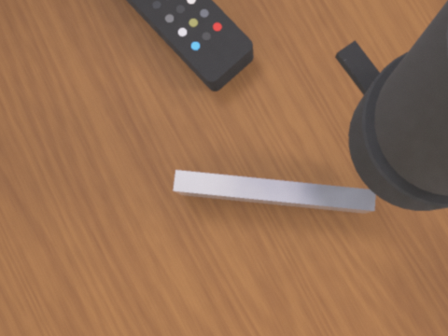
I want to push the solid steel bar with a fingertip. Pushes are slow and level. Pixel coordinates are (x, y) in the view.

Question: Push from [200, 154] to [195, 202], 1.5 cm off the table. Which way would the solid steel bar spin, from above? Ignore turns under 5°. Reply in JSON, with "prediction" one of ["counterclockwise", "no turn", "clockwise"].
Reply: {"prediction": "counterclockwise"}
